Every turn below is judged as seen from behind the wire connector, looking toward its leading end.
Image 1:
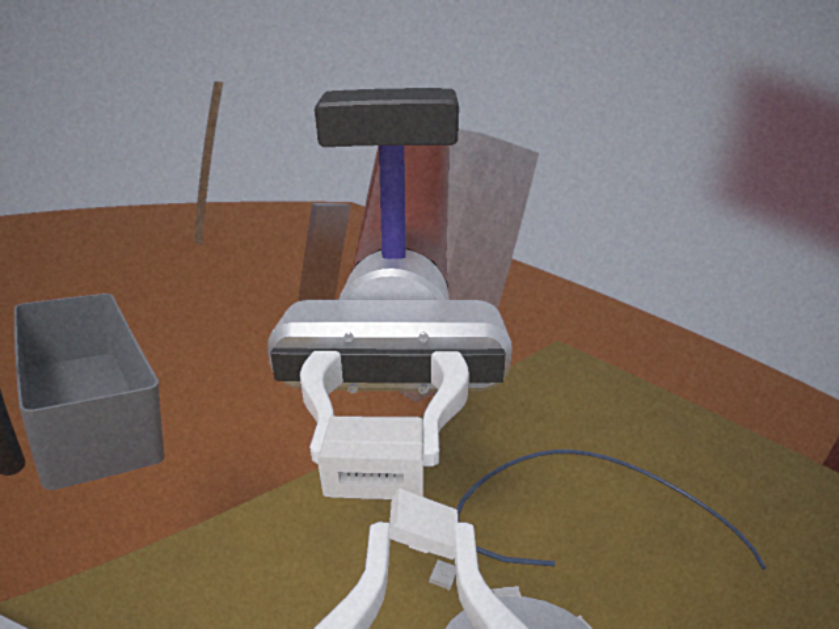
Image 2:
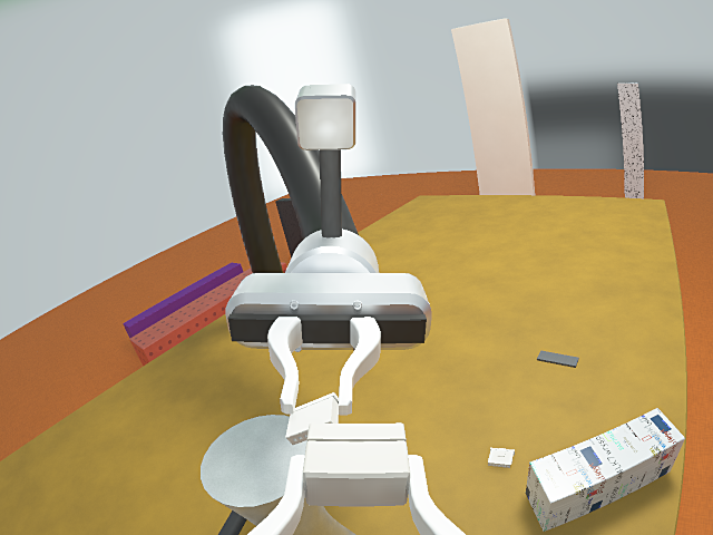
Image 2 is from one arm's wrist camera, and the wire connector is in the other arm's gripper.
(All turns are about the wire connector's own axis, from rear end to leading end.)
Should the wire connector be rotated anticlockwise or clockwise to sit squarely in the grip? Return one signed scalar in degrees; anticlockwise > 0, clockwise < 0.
28.6
